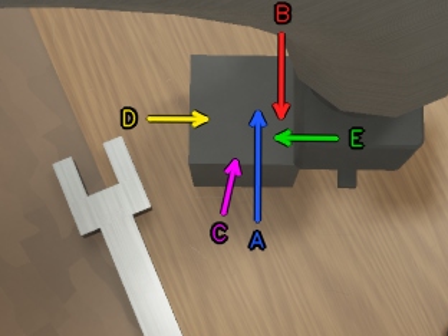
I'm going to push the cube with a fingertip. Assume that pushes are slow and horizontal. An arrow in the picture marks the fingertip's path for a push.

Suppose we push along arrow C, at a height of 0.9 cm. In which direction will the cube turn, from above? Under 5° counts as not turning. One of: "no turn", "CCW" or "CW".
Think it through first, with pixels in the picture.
The push goes from (223, 213) to (235, 161).
In the picture, it goes mostly up.
The center of mass is at (244, 125). Projected to the push's height, it's at (243, 134).
The push's line passes through the center of mass.
Pushing up, through the center of mass, slides it with almost no turn.
Answer: no turn
